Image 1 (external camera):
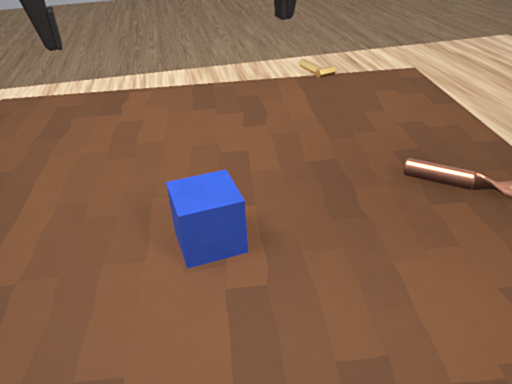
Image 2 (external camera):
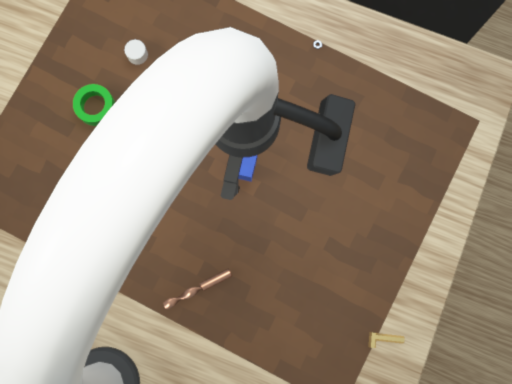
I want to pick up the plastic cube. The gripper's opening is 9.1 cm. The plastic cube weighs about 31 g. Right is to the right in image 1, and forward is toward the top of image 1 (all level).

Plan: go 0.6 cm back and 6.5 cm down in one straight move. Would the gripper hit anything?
No
